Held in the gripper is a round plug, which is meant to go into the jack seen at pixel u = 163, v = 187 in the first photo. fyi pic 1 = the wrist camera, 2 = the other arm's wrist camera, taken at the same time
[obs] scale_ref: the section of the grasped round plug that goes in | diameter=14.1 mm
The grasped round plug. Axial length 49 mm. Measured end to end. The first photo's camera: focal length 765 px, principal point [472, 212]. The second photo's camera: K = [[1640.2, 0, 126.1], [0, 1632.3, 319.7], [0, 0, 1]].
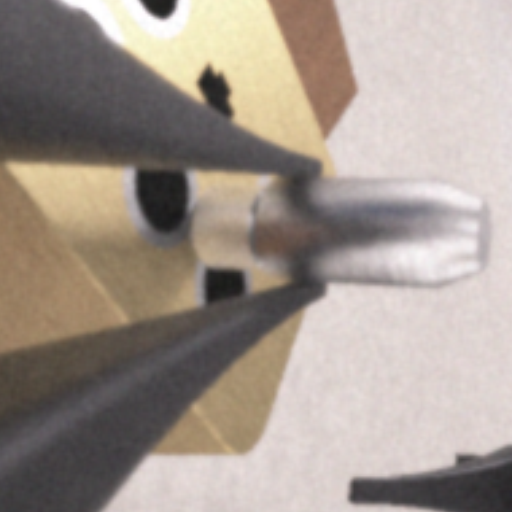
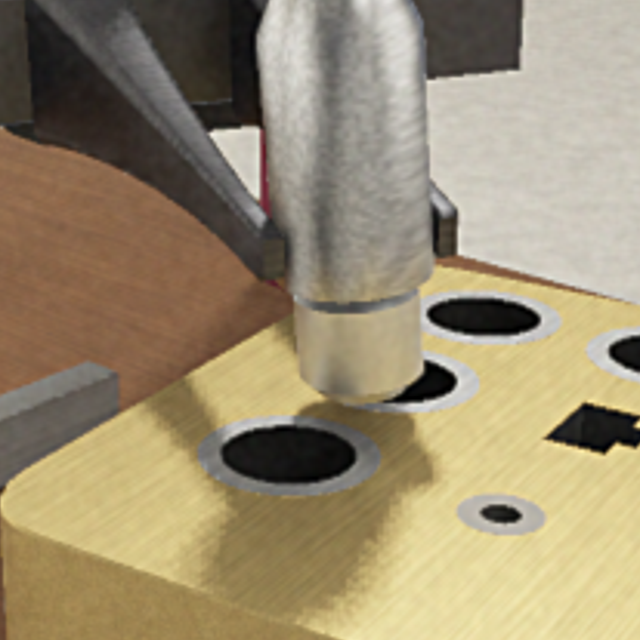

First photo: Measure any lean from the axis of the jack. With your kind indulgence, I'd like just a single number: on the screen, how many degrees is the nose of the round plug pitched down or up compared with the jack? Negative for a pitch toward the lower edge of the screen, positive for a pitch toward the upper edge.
+5°

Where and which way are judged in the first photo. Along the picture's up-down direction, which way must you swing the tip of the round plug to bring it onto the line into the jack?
Downward

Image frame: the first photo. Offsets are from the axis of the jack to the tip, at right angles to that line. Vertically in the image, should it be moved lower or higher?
Higher

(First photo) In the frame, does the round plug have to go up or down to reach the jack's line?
It has to go up in the frame.

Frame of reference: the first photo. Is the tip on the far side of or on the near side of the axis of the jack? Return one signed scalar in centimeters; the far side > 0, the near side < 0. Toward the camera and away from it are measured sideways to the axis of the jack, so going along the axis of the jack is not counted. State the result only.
0.7

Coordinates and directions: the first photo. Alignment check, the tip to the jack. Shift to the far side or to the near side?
Near side

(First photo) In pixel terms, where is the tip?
[205, 225]

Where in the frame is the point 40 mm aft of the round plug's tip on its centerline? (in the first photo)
[431, 233]

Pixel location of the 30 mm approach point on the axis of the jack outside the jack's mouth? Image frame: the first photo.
[336, 173]

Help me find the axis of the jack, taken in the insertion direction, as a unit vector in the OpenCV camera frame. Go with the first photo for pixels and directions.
[-0.98, 0.07, 0.21]

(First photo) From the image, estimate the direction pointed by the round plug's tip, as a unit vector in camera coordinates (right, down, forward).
[-0.98, -0.03, 0.21]

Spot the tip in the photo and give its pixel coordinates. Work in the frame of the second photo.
[361, 385]

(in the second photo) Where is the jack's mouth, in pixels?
[395, 378]

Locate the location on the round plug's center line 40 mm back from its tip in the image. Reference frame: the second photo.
[340, 45]

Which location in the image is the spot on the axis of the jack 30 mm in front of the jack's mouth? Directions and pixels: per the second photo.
[405, 137]

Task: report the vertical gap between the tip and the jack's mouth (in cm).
0.3 cm

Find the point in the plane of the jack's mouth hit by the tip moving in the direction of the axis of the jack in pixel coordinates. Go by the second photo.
[361, 407]

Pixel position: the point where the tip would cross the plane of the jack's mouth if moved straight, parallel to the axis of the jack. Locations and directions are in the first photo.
[190, 226]

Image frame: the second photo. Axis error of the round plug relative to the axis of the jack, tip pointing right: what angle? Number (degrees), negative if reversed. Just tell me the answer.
5

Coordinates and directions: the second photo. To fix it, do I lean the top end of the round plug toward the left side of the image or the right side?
Right side
